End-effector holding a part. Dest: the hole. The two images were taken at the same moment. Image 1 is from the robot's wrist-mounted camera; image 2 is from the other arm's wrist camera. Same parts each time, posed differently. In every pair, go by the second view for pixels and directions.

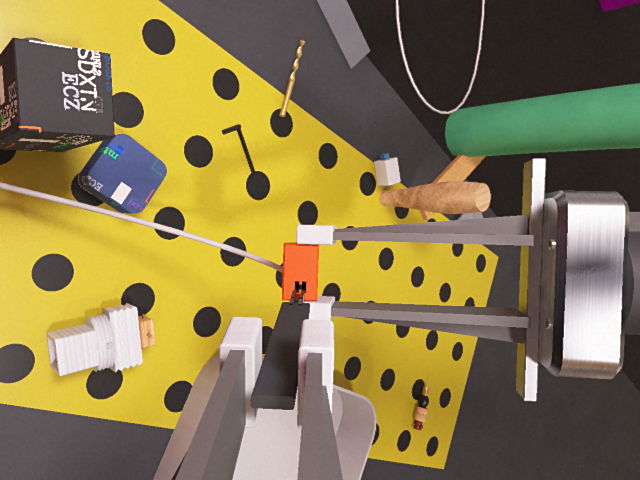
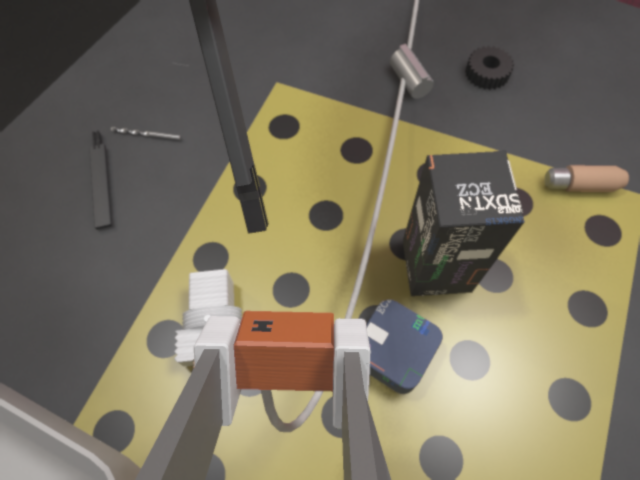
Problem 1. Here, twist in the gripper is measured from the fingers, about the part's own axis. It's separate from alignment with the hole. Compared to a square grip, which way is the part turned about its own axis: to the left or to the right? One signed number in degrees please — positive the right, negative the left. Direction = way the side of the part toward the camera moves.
0
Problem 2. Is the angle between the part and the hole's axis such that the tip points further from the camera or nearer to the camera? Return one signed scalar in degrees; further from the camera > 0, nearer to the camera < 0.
-5
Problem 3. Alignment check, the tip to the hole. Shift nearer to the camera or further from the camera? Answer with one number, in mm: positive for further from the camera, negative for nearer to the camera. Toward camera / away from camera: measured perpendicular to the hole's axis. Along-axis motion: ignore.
0
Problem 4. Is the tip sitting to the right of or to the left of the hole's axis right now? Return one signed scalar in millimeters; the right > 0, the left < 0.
0
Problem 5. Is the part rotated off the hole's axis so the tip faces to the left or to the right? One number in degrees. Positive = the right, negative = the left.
11
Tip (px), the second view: [258, 229]
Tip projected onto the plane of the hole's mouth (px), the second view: [262, 325]
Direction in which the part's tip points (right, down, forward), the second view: [0.18, 0.92, 0.35]

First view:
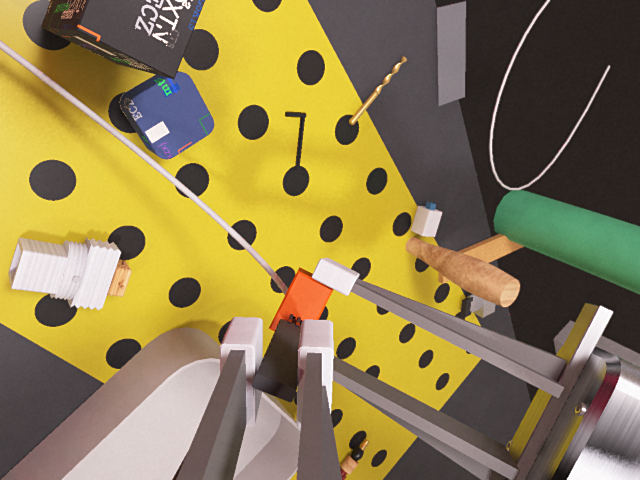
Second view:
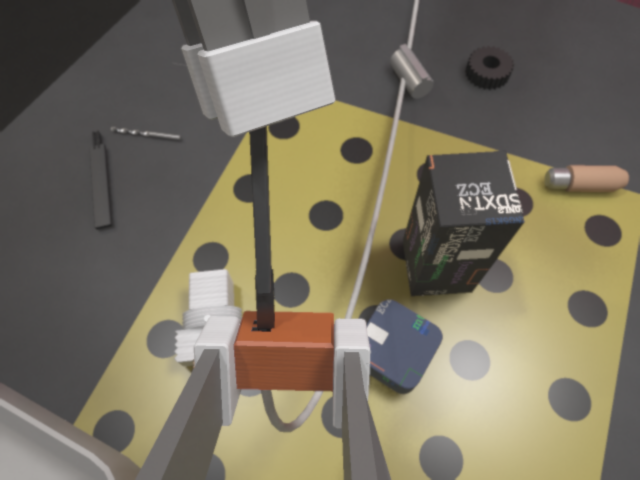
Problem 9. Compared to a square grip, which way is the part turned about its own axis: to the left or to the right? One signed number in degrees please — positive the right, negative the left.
-20
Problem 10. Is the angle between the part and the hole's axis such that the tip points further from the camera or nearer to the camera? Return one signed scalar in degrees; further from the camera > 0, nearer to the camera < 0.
0
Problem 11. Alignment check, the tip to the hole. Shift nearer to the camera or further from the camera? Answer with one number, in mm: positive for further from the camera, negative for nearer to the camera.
-1
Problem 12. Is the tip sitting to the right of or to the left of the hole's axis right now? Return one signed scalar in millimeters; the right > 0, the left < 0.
1
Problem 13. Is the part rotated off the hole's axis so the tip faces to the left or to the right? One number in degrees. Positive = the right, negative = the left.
0
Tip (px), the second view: [266, 324]
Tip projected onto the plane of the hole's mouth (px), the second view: [266, 324]
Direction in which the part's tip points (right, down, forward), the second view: [-0.01, 0.91, 0.41]

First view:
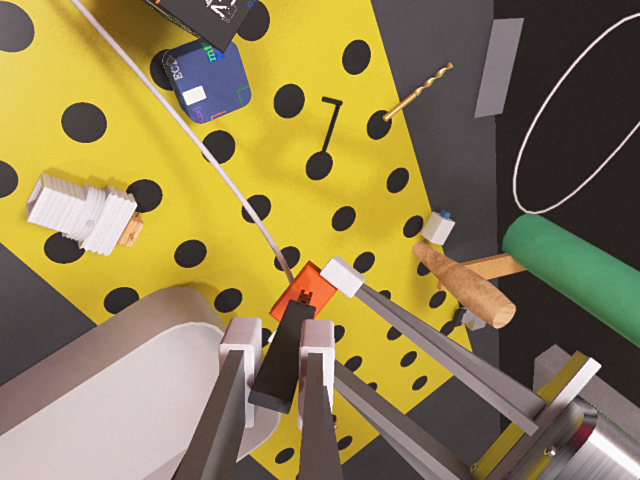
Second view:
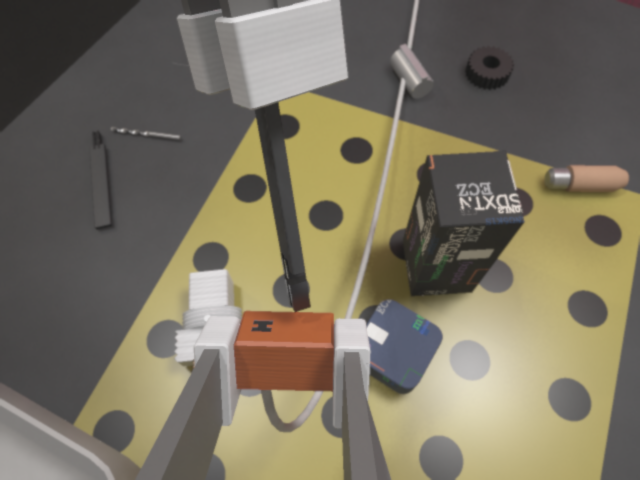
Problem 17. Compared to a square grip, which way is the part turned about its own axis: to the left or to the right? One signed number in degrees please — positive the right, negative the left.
-14
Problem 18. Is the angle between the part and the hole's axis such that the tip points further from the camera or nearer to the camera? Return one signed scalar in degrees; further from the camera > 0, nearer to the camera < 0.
1
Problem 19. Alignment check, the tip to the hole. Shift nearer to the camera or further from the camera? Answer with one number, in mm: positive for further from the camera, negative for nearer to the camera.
0
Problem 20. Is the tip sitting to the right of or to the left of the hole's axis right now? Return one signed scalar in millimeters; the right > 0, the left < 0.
11
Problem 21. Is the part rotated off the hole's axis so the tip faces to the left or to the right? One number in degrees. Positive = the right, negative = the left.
8
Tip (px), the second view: [300, 305]
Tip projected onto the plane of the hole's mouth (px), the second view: [300, 324]
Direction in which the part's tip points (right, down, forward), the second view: [0.12, 0.89, 0.44]

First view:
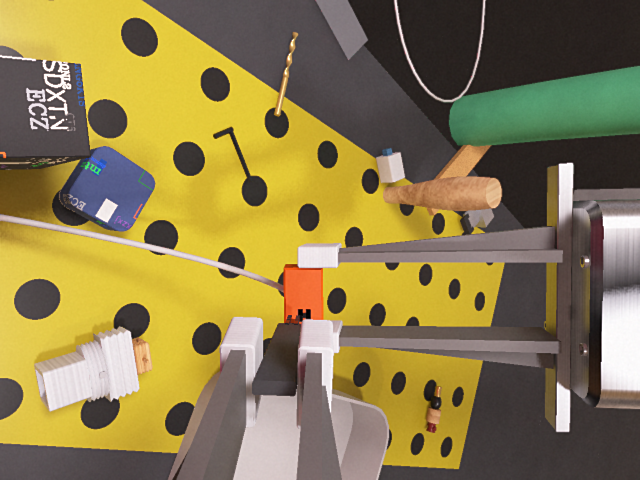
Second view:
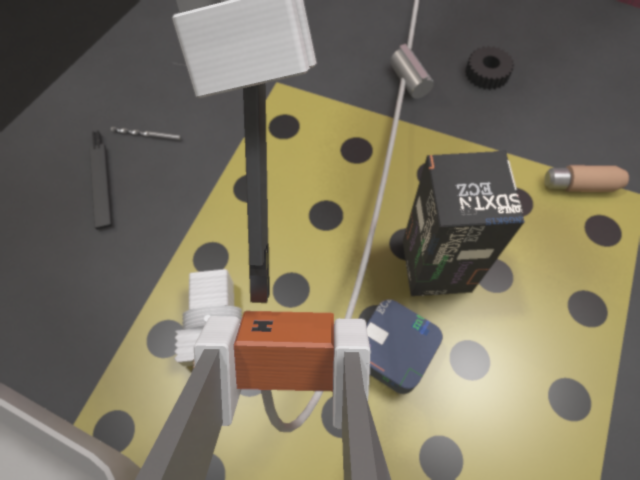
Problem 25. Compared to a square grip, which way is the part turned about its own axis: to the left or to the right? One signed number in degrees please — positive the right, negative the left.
0
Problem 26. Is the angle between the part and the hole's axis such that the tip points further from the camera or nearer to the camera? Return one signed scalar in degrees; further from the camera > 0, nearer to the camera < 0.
-1
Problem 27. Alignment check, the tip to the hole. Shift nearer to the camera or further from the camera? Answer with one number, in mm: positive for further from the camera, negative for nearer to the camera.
-4
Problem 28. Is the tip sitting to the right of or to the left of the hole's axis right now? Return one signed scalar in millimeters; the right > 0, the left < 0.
0
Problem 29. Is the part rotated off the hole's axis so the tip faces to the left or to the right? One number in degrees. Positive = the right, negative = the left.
-1
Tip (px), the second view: [260, 299]
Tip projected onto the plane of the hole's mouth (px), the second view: [261, 317]
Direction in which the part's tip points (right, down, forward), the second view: [-0.02, 0.92, 0.39]
